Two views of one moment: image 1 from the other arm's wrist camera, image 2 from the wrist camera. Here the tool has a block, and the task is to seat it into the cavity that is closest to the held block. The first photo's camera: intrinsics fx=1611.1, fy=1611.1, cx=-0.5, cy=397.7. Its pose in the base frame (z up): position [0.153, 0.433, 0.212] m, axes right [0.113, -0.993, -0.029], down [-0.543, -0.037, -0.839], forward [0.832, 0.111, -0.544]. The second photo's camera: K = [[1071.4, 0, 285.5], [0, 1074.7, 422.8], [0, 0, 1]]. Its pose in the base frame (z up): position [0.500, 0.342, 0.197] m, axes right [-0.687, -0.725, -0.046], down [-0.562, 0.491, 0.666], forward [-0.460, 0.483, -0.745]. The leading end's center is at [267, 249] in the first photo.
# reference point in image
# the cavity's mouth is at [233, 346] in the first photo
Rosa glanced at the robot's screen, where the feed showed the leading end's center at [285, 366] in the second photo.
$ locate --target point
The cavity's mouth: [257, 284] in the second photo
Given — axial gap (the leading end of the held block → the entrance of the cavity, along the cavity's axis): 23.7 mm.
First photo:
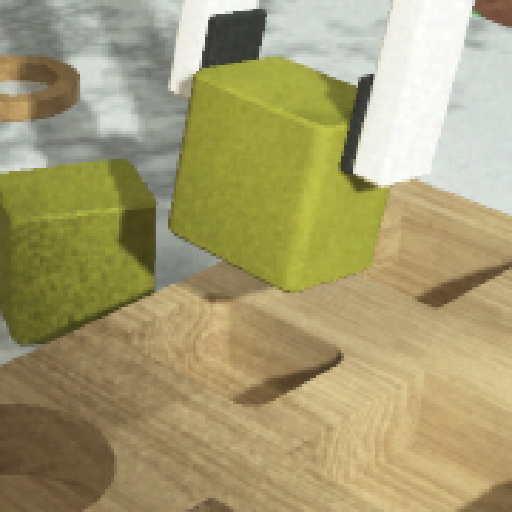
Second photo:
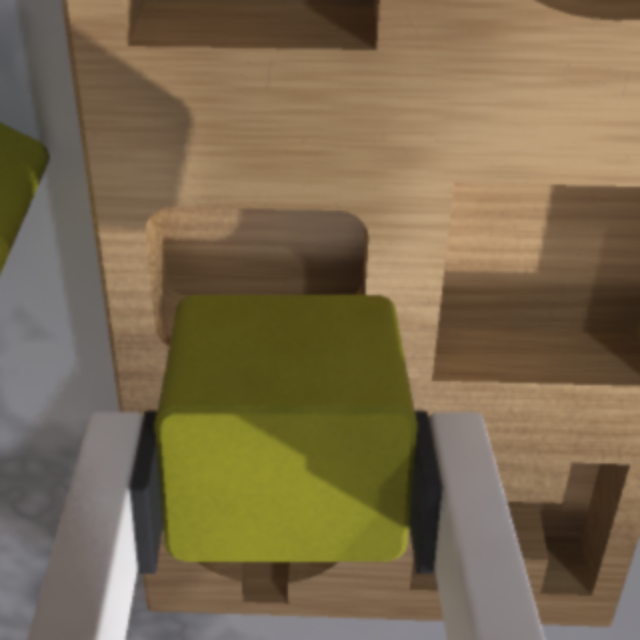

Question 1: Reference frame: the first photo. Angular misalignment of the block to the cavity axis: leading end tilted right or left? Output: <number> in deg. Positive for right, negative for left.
-7.3
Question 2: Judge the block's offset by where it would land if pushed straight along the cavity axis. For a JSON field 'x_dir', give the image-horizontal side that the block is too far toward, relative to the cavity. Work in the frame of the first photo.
right
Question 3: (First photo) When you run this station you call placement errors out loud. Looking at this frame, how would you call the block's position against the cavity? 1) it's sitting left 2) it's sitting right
2
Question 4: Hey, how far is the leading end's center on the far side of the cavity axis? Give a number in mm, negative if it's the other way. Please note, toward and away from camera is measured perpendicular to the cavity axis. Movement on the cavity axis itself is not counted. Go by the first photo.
-2.9
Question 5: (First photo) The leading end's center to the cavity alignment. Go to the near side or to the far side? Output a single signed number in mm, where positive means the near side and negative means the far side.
-2.9
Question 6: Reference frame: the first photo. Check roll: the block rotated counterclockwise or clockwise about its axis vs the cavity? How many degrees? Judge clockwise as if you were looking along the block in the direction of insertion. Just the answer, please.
0.0 degrees
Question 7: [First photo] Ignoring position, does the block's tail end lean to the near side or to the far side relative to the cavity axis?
Far side
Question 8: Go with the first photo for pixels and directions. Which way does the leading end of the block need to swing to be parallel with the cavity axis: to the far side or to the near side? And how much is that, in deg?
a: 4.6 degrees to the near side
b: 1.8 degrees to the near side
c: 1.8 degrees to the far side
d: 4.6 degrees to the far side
d
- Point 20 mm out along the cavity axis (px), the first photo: [238, 258]
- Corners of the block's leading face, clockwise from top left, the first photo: [165, 230], [247, 208], [371, 268], [288, 295]
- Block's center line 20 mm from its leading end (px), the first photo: [288, 150]
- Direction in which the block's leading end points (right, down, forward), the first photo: [-0.11, 0.86, 0.49]
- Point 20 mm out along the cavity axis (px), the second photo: [249, 357]
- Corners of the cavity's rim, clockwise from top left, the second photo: [142, 206], [370, 211], [362, 355], [157, 350]
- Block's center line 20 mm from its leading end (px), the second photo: [285, 440]
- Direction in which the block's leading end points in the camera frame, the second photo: [0.00, -0.55, 0.83]
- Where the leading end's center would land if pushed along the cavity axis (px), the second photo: [292, 279]
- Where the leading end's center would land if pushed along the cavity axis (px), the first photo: [260, 355]
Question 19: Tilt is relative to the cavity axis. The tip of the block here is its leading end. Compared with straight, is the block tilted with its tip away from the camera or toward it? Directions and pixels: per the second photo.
It's tilted with its tip away from the camera.
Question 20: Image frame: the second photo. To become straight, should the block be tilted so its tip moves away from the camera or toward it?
It should be tilted so its tip moves toward the camera.
